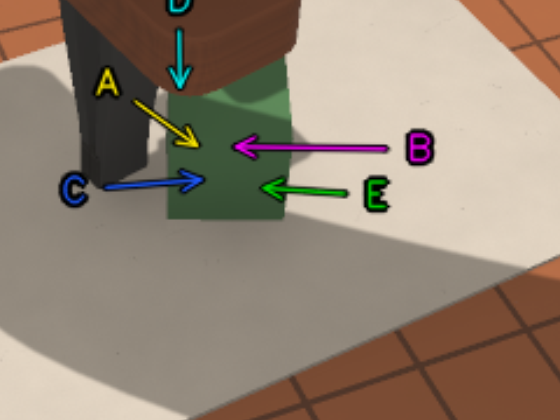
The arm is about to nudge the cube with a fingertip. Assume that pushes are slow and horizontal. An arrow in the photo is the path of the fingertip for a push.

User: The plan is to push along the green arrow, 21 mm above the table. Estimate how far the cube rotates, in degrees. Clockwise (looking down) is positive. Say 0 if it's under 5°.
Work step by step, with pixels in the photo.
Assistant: The push goes from (345, 193) to (263, 187).
In the photo, it goes mostly left.
The center of mass is at (226, 137). Projected to the push's height, it's at (225, 144).
The push's line passes below the center of mass.
Pushing left, below the center of mass, turns it clockwise.
Answer: 27
